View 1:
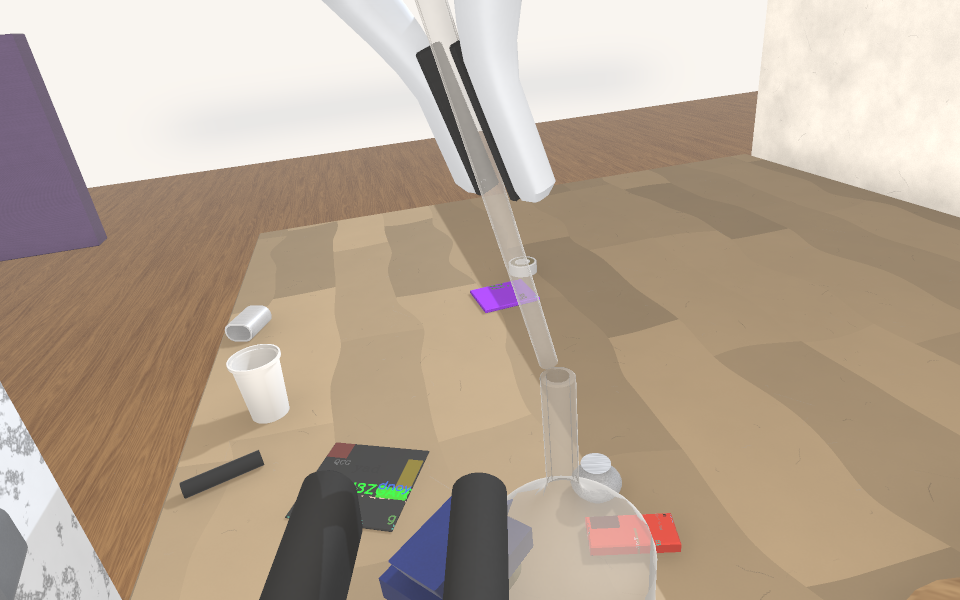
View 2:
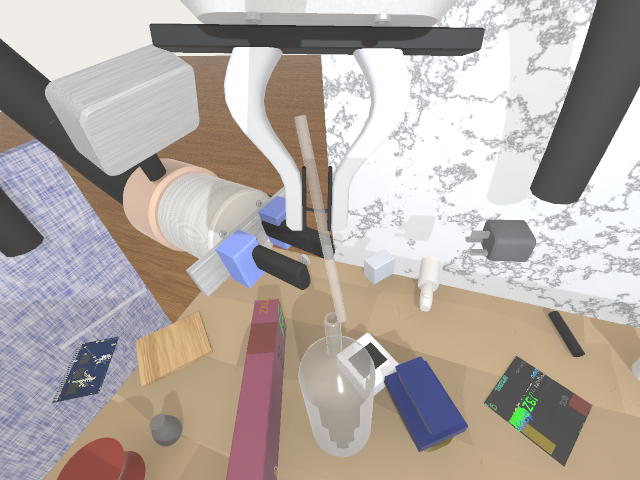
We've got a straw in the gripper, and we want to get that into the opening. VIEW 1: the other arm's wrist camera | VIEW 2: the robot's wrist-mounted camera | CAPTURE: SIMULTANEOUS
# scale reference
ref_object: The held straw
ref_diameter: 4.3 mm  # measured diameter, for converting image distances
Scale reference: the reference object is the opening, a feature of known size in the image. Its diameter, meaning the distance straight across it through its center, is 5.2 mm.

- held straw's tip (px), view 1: [548, 361]
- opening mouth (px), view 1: [557, 375]
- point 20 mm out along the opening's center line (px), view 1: [553, 293]
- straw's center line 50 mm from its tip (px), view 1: [487, 174]
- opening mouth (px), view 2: [332, 318]
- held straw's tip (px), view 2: [341, 319]
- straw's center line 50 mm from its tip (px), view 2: [321, 220]
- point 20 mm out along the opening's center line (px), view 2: [329, 291]
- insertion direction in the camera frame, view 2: [0.08, 0.75, 0.66]
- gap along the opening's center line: 0.9 mm
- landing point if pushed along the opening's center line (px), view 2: [341, 320]
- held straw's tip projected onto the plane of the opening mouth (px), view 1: [548, 365]
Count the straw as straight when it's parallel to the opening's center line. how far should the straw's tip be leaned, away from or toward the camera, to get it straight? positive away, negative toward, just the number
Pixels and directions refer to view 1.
-17.3°
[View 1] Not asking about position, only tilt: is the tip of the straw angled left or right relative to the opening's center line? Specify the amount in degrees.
right, 9.5°
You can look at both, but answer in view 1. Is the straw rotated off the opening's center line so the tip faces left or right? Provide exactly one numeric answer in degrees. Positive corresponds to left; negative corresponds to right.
-9.5
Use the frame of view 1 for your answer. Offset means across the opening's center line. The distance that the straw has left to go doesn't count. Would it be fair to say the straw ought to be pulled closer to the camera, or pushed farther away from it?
pulled
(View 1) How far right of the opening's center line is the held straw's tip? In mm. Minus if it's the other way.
-1.9
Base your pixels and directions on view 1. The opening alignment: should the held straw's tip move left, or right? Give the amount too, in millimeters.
right, 1.9 mm
